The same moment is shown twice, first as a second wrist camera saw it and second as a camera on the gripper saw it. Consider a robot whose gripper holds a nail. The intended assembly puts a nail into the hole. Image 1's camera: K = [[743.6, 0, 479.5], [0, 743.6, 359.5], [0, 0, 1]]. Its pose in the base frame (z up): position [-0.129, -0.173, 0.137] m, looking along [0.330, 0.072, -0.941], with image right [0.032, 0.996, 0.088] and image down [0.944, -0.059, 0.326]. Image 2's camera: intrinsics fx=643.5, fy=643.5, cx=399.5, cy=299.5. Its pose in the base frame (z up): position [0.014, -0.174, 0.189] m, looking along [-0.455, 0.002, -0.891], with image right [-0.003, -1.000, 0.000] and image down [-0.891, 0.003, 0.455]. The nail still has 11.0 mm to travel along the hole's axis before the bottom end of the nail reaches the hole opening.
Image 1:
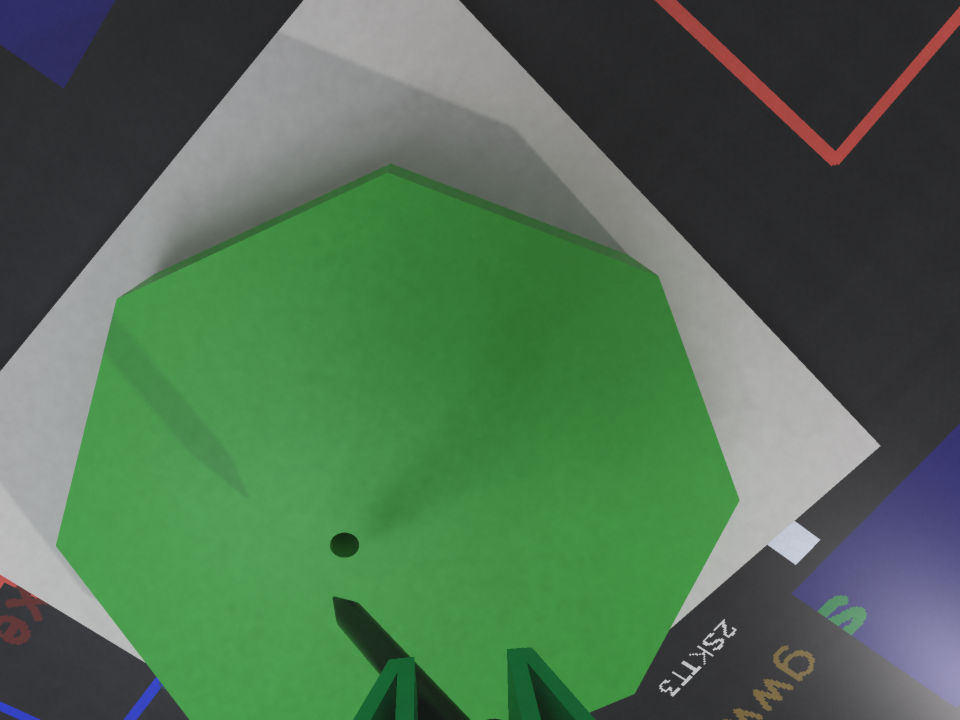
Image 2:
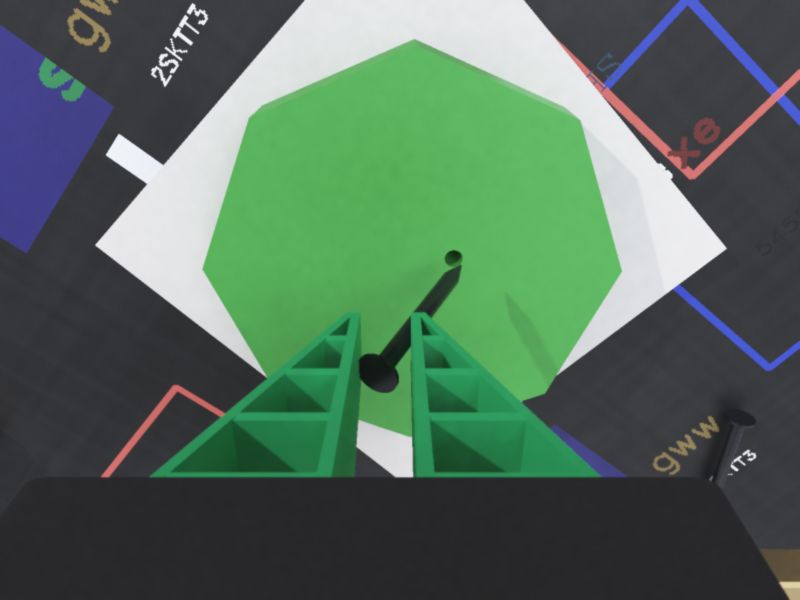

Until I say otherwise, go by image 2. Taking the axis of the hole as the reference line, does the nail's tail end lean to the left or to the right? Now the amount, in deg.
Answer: 28 degrees left

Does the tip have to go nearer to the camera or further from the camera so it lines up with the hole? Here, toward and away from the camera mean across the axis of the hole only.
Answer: further

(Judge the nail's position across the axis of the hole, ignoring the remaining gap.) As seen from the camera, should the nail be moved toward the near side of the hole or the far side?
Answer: far

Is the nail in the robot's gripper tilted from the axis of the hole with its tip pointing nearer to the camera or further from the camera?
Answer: nearer

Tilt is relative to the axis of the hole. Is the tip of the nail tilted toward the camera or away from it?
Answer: toward

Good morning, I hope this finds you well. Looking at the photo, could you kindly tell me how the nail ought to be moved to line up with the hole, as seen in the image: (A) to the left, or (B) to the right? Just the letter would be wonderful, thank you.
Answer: A
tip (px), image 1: (334,598)
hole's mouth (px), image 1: (344,545)
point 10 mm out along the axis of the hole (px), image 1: (339,579)
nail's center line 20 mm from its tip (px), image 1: (385,655)
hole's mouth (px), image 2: (453,258)
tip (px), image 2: (460,265)
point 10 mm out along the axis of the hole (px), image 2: (456,273)
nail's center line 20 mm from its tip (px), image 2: (428,307)
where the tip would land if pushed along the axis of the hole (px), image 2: (457,249)
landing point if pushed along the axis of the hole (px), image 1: (340,558)

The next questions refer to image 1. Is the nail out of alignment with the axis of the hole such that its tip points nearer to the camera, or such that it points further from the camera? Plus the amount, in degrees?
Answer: 15 degrees further
